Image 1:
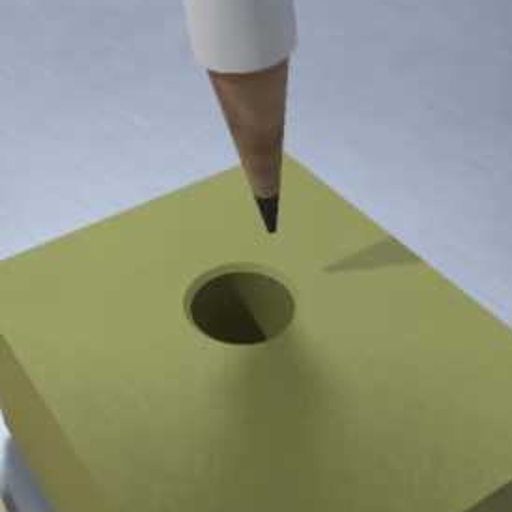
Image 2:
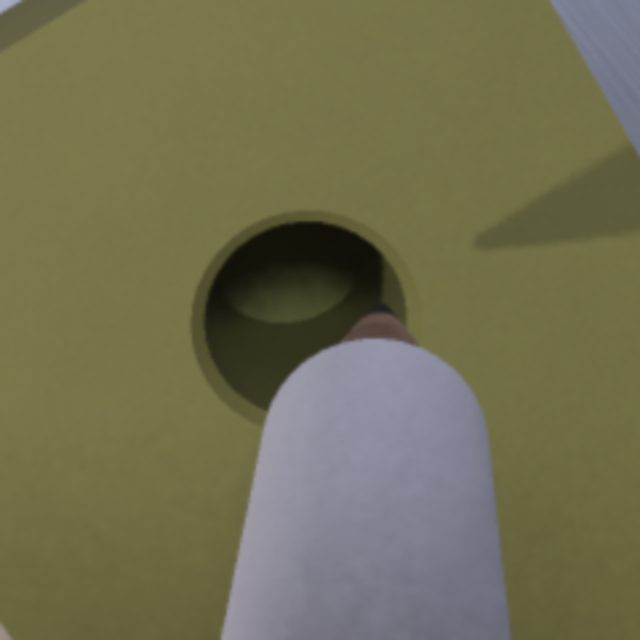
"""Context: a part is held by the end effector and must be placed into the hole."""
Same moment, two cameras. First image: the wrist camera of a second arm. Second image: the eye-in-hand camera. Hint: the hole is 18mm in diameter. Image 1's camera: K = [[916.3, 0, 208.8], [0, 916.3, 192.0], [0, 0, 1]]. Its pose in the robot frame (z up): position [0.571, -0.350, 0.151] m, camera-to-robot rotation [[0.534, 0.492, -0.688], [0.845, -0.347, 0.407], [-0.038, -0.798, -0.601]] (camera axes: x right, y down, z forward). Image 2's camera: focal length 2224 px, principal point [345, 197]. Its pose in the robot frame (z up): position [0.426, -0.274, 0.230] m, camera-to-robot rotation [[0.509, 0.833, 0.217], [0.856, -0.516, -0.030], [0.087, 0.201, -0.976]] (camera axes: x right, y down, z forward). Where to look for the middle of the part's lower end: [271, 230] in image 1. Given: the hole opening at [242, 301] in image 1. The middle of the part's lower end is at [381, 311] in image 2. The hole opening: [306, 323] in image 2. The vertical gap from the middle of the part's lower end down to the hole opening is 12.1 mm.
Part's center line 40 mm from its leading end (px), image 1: [240, 14]
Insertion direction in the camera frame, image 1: [0.04, 0.80, 0.60]
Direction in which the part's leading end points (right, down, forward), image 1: [0.15, 0.78, 0.60]
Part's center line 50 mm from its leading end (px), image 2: [371, 526]
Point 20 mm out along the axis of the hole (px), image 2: [324, 388]
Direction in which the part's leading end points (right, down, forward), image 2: [0.03, -0.21, 0.98]
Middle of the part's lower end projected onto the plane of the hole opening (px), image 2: [367, 277]
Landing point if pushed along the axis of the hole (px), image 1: [271, 284]

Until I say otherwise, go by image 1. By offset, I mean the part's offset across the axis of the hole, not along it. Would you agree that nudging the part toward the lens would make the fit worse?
No

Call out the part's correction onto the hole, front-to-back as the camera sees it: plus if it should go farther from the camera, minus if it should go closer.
-4 mm

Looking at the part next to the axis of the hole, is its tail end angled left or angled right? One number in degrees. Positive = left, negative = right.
6
